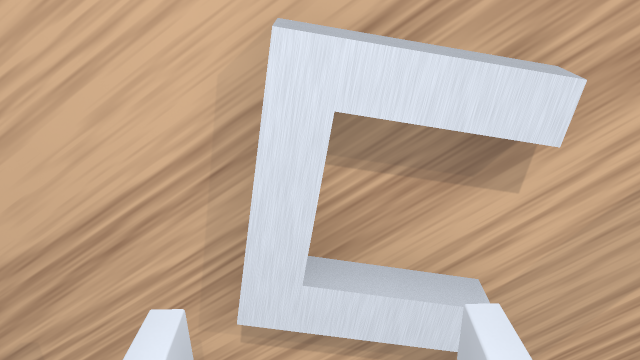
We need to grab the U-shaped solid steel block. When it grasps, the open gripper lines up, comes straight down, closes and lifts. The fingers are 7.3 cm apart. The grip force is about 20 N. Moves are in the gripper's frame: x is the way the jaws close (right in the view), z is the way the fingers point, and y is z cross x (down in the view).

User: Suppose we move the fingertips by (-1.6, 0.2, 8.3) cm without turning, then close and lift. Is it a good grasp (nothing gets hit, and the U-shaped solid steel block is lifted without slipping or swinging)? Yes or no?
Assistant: No

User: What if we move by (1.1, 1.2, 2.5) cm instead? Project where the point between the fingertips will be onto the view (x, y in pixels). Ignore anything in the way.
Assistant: (356, 308)

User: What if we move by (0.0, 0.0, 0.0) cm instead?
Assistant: (324, 334)
